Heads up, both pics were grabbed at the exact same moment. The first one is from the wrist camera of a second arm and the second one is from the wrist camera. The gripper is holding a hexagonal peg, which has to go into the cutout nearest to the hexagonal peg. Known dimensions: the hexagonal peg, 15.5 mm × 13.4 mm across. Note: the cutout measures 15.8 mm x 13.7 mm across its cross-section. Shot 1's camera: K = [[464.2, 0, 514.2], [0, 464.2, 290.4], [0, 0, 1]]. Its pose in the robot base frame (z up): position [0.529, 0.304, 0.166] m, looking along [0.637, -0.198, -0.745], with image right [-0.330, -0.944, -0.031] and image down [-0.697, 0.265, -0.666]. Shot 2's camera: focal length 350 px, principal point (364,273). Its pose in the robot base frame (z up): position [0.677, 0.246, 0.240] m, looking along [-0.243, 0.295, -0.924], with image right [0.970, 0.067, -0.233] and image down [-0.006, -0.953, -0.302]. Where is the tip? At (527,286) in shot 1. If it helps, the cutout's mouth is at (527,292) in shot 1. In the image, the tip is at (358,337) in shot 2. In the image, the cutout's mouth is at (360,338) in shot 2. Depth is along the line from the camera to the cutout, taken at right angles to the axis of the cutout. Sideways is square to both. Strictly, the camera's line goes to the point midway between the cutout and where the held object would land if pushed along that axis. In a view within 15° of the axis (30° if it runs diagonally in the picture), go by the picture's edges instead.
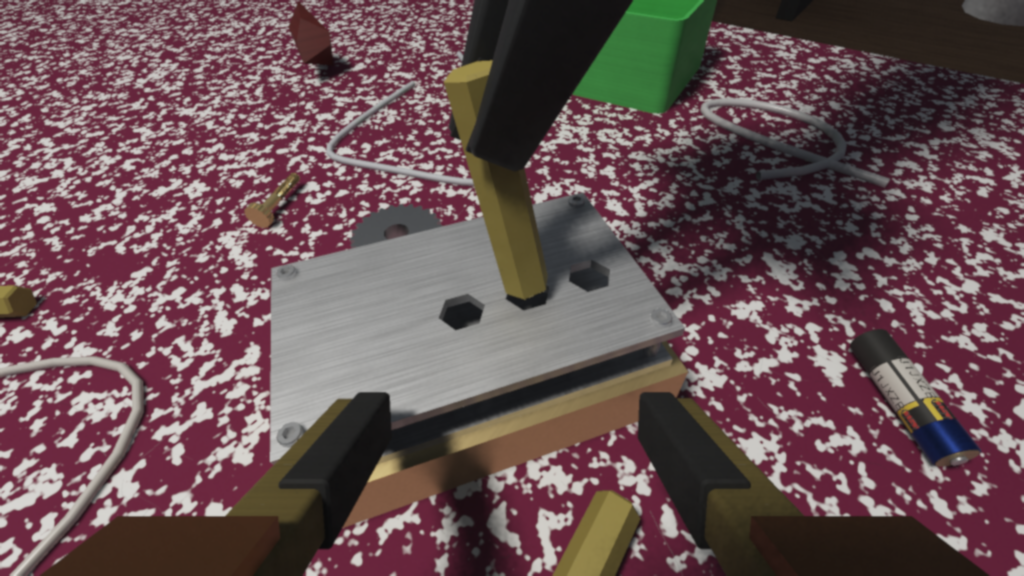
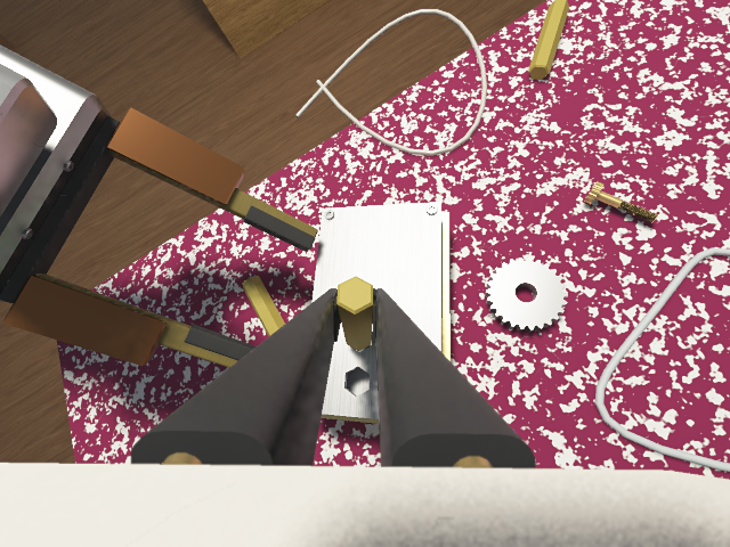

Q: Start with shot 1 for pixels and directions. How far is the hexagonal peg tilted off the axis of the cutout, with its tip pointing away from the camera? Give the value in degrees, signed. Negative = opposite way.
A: -10
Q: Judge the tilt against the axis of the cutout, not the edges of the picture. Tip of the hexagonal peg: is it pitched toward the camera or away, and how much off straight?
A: Toward, 10°
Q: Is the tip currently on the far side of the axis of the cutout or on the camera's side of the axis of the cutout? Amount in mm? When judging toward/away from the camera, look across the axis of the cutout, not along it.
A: 0 mm
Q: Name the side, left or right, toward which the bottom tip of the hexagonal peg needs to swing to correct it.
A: left
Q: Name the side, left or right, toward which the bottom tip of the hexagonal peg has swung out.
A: right
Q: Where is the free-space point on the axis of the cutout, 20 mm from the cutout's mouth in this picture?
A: (526,249)
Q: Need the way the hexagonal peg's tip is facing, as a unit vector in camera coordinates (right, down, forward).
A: [0.21, 0.77, 0.60]
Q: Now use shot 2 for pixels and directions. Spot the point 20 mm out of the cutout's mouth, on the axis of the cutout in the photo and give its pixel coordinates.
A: (350,333)
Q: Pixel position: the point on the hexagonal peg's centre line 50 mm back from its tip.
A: (356,309)
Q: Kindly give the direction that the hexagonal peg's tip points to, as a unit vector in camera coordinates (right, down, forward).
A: [0.00, 0.41, 0.91]
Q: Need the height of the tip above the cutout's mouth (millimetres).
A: 3 mm
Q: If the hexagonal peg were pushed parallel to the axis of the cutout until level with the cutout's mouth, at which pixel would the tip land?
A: (360,338)
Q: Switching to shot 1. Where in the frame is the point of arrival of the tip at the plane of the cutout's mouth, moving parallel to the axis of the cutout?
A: (527,292)
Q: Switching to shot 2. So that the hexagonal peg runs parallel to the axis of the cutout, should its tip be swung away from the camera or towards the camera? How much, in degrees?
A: Towards, 9 degrees
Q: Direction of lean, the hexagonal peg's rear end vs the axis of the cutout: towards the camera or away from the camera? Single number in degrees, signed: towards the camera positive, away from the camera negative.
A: 9
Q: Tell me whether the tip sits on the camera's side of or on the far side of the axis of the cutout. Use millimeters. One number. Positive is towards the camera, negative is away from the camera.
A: 0
